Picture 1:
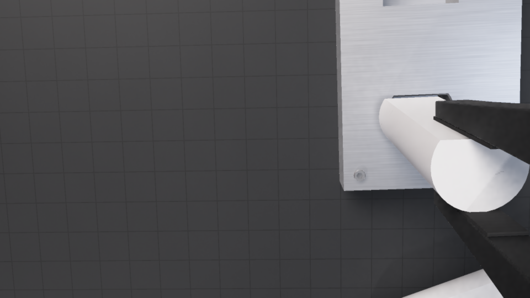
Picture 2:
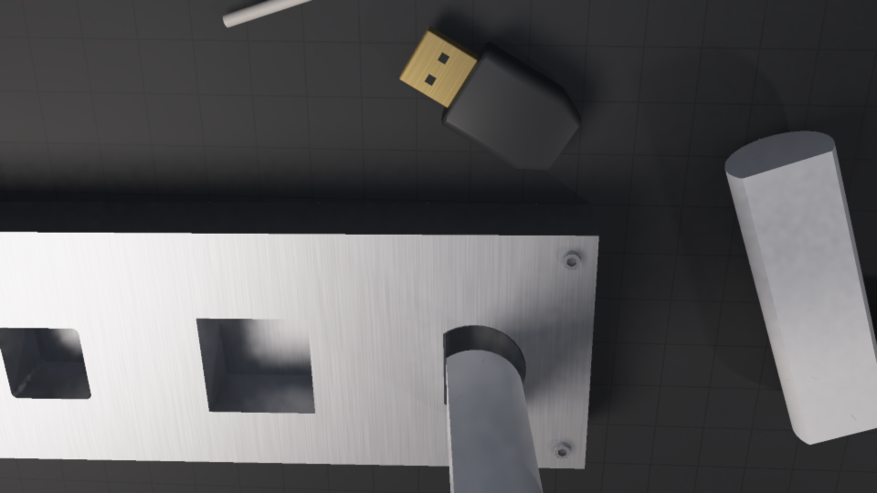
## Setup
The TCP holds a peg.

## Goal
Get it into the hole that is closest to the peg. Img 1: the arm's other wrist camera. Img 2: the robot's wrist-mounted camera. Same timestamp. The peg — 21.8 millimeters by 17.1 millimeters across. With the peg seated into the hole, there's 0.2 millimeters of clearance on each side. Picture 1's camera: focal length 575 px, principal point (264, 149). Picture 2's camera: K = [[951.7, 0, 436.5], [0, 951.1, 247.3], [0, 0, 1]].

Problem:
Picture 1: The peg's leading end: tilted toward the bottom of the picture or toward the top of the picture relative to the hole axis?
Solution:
Up
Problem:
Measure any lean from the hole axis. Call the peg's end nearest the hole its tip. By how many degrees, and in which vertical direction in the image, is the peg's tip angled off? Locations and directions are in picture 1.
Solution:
4.1° up
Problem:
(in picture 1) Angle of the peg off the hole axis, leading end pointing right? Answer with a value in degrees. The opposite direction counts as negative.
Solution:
-0.7
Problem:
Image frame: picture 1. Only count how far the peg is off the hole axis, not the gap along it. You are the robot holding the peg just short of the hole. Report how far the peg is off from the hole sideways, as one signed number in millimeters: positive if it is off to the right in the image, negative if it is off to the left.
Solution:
-4.0 mm
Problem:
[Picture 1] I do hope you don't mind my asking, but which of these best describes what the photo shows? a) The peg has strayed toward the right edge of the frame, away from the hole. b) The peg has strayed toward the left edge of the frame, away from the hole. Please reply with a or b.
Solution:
b
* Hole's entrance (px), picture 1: (421, 114)
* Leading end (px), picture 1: (411, 115)
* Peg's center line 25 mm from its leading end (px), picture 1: (429, 129)
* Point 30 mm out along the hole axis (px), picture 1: (444, 123)
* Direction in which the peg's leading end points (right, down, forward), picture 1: [0.03, -0.22, 0.98]
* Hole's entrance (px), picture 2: (474, 369)
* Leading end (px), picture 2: (474, 391)
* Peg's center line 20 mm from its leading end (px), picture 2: (479, 445)
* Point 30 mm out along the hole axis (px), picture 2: (472, 452)
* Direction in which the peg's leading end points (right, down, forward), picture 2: [-0.02, -0.41, 0.91]
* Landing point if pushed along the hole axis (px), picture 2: (474, 384)
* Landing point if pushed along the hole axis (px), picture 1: (409, 115)
